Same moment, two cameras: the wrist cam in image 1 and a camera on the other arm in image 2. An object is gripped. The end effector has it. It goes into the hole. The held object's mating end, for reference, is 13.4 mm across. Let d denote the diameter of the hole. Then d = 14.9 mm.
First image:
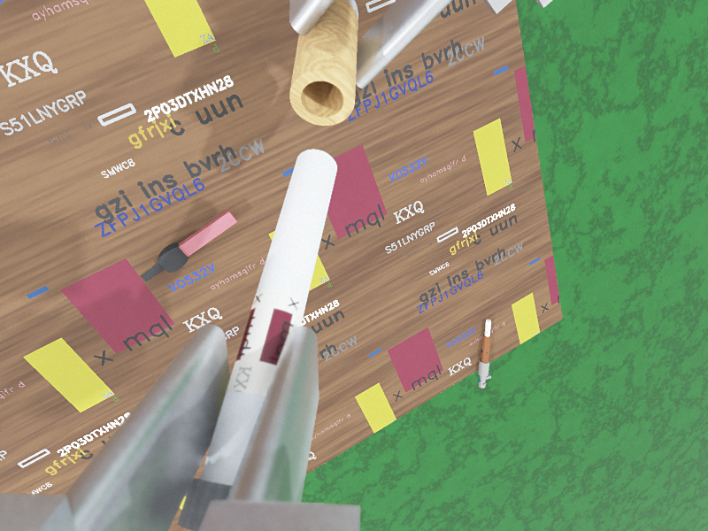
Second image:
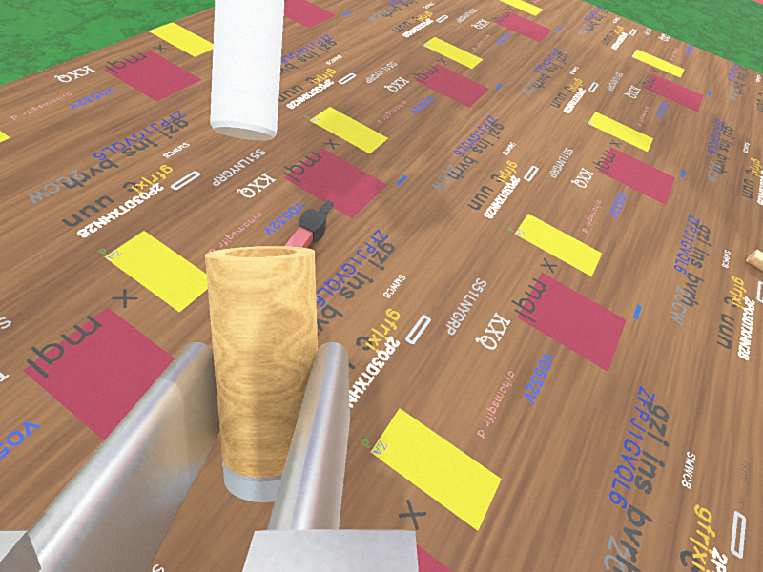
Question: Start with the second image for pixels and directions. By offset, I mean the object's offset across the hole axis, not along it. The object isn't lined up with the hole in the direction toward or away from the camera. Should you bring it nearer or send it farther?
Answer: Nearer
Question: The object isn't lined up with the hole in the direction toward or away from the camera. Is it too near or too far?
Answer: Too far
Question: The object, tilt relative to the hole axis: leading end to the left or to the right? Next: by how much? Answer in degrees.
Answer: 6° left
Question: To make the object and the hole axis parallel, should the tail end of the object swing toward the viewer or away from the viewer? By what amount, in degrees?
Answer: 3° toward
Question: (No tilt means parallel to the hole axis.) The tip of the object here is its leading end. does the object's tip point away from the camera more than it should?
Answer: no
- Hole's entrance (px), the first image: (322, 99)
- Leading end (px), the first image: (317, 163)
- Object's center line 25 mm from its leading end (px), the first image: (301, 225)
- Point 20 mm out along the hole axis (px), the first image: (318, 141)
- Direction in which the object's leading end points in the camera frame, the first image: [0.15, -0.86, 0.49]
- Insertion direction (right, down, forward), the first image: [0.03, -0.87, 0.49]
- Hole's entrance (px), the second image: (261, 252)
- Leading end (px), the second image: (243, 134)
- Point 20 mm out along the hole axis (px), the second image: (255, 155)
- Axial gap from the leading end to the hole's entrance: 25 mm
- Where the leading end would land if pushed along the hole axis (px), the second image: (251, 250)
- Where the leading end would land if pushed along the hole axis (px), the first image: (322, 111)
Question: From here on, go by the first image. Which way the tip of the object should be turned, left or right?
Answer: It should be turned to the left.
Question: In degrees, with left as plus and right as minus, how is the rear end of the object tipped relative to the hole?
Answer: +7°
